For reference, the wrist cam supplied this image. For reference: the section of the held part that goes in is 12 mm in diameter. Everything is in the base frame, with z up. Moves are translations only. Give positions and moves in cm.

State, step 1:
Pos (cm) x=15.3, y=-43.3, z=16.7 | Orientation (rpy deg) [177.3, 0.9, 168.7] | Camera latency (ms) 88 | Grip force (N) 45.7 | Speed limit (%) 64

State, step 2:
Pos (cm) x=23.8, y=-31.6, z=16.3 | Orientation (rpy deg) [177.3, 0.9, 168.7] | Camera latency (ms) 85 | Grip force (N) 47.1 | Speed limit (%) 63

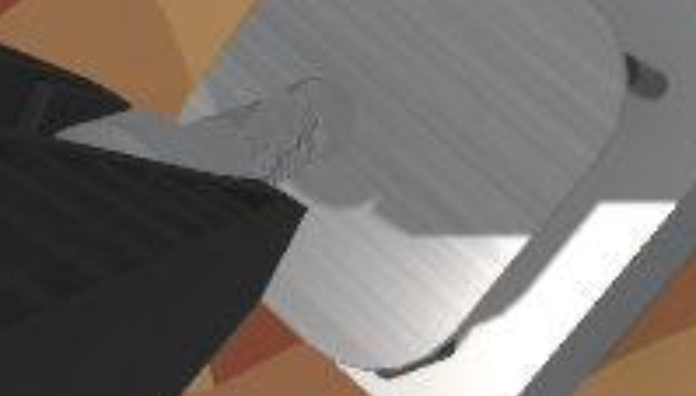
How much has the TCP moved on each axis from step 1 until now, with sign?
x=8.5, y=11.7, z=-0.4

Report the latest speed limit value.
63%

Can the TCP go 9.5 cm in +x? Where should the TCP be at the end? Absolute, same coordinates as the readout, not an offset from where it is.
x=33.3, y=-31.6, z=16.3
